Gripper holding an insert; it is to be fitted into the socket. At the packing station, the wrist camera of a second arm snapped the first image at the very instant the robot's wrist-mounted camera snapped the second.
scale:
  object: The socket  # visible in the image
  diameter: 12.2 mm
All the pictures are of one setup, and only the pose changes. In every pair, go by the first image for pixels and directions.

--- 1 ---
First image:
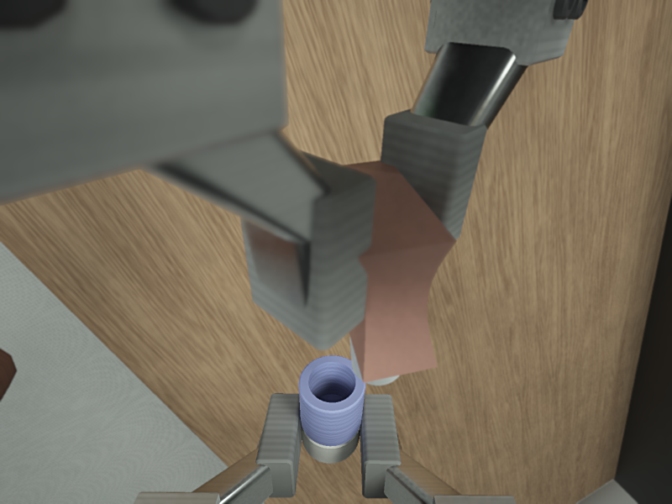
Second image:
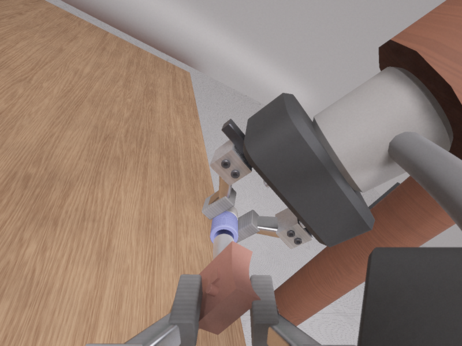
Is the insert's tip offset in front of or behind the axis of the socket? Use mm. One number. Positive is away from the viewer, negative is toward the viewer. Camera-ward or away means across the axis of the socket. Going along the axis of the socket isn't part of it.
-8
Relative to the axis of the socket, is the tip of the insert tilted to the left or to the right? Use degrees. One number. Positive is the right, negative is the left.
5
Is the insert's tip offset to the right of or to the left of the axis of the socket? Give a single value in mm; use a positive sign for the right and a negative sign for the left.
10
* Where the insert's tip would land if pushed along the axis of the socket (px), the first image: [370, 414]
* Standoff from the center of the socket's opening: 19 mm

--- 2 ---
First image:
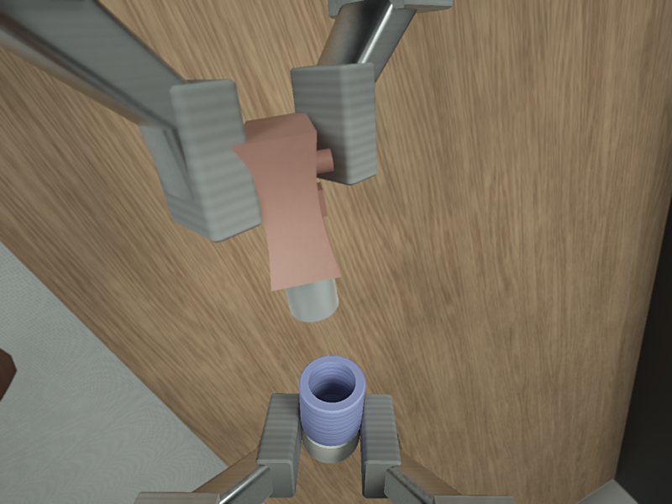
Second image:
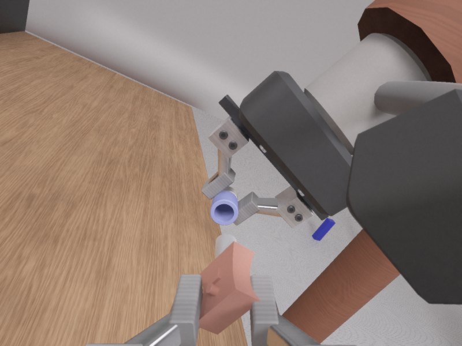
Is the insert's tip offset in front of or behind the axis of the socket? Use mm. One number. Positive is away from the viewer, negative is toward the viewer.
1
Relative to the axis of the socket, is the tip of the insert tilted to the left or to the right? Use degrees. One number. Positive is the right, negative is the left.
10
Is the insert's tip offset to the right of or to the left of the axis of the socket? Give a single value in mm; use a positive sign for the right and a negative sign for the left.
-4
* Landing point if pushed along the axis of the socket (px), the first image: [315, 377]
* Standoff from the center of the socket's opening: 25 mm

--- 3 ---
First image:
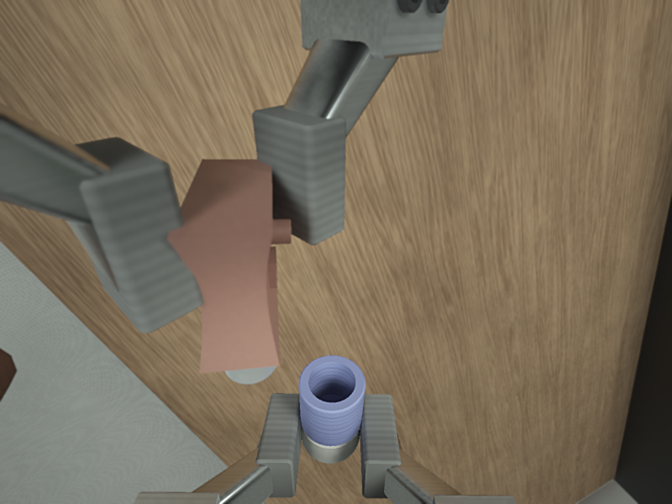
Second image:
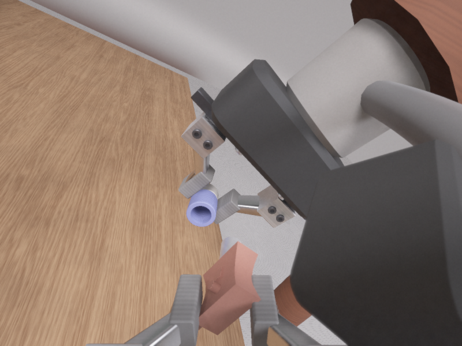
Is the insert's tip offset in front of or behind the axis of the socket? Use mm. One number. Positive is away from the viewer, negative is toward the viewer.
-6
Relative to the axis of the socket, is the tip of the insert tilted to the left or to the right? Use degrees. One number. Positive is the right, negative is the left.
-2
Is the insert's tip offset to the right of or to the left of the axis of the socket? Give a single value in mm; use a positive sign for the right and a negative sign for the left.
-18
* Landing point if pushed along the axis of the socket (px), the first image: [259, 413]
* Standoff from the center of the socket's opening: 18 mm
